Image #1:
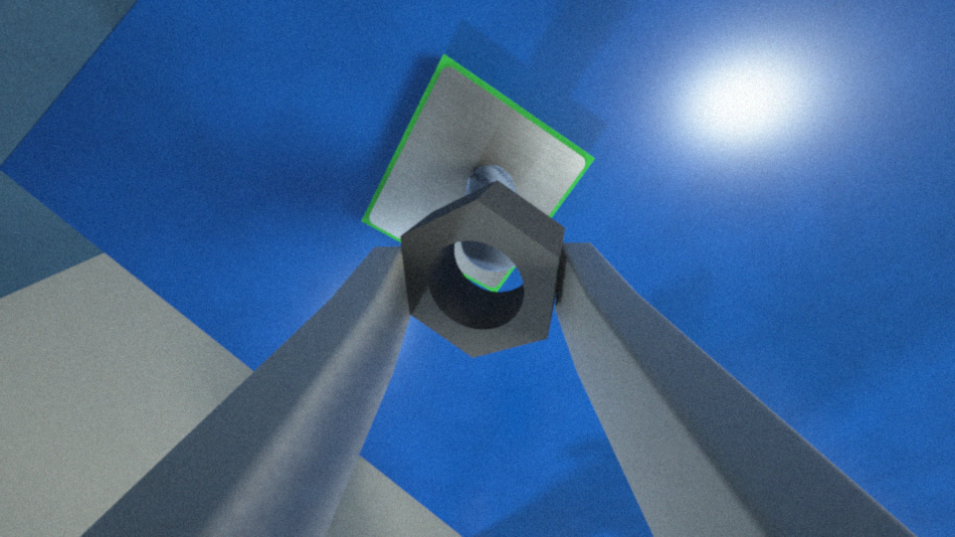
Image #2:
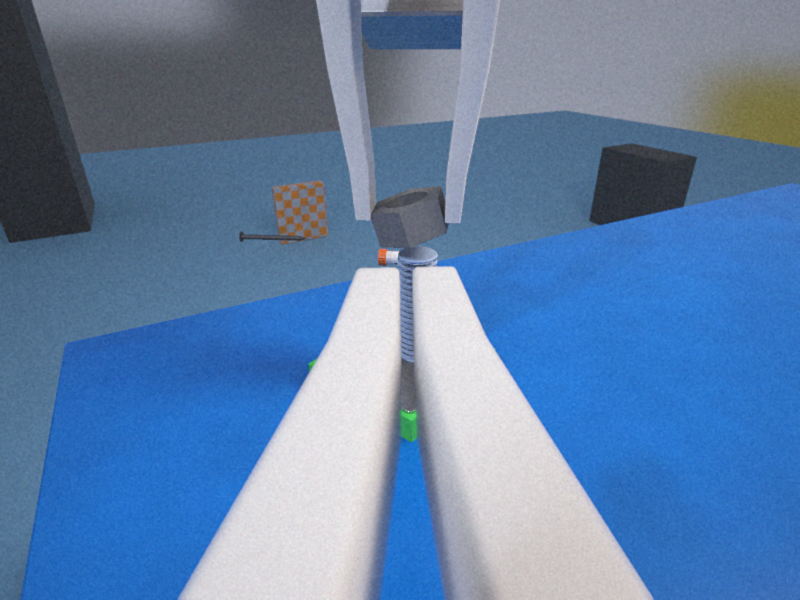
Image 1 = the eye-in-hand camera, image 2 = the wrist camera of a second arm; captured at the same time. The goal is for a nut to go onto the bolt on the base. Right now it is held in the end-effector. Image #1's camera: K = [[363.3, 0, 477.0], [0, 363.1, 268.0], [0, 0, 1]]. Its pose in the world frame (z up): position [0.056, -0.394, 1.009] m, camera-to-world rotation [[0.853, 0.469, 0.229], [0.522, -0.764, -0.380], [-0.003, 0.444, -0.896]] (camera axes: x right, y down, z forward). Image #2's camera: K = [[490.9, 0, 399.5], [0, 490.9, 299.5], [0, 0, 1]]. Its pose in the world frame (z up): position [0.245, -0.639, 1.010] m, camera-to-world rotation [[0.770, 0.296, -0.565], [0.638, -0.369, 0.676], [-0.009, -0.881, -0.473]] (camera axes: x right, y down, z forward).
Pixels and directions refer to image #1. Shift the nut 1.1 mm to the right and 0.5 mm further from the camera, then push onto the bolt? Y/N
No. Swing the nut's rear end 16° to the right, pivoting on its leading end. Then make that move, and guide it straight on.
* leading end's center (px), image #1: (494, 255)
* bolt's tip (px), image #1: (496, 241)
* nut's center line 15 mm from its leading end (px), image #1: (480, 277)
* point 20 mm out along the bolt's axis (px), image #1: (499, 268)
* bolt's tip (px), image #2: (417, 253)
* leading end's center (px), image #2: (415, 233)
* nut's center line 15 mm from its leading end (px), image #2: (408, 208)
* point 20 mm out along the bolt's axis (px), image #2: (417, 220)
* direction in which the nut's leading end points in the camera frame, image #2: [0.28, 0.86, 0.42]
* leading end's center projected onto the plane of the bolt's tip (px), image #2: (415, 252)
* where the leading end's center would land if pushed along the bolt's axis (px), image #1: (492, 239)
